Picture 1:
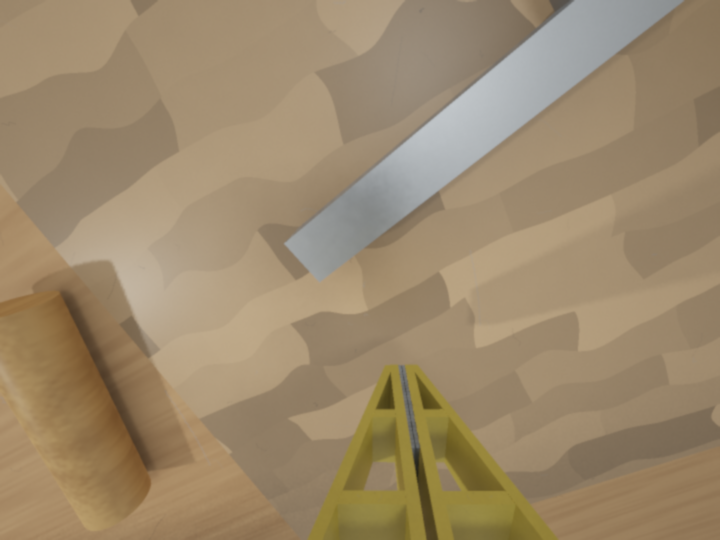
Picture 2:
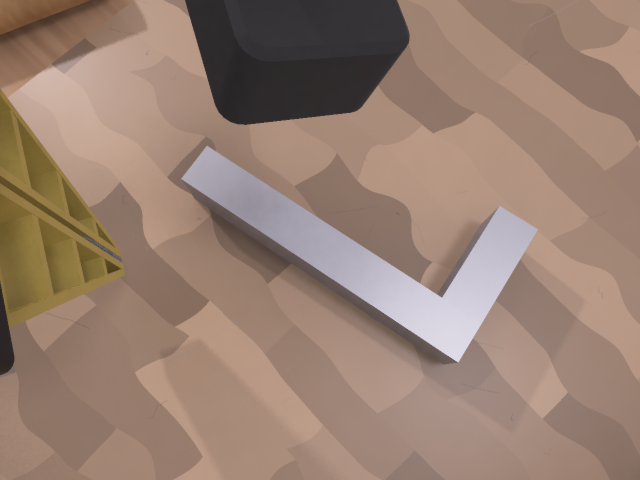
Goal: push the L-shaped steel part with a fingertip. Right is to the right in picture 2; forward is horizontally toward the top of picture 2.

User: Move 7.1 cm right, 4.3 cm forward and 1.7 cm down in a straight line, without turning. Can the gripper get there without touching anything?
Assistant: No.
